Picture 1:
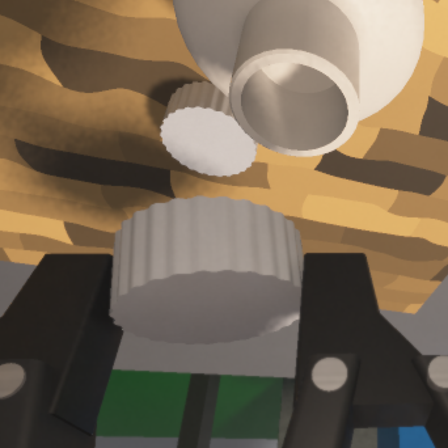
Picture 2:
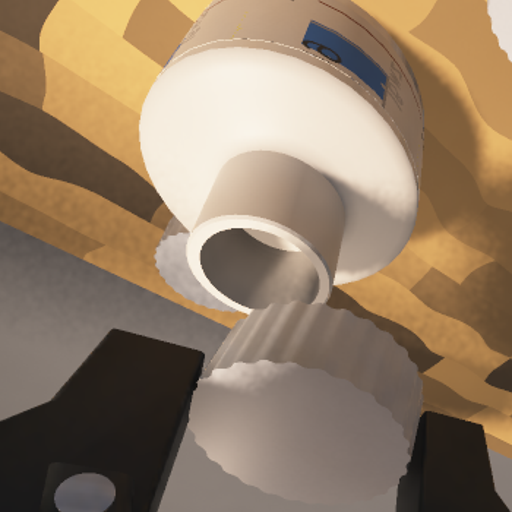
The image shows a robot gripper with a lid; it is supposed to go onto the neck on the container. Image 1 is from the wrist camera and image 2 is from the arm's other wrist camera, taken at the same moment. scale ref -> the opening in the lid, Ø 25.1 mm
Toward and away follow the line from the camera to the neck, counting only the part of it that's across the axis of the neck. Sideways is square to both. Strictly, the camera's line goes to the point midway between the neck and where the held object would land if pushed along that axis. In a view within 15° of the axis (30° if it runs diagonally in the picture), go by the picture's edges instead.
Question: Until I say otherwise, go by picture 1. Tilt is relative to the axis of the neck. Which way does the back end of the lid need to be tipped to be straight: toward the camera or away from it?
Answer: The back end needs to be tipped toward the camera.

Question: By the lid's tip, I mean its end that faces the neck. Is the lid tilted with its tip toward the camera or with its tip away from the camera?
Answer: It's tilted 4° with its tip toward the camera.

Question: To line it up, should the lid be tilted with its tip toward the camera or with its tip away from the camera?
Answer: Tilt it 4° with its tip away from the camera.

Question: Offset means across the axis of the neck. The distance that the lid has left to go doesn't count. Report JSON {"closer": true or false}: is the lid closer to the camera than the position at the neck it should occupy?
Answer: {"closer": false}

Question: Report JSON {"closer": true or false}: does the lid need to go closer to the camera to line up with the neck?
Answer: {"closer": true}

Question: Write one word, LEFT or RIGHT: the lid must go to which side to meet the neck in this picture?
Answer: RIGHT

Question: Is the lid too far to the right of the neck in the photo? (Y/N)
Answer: N

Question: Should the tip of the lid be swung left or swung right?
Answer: It should be swung right.

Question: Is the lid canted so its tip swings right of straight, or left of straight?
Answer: Left

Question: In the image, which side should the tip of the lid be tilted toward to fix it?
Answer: Right
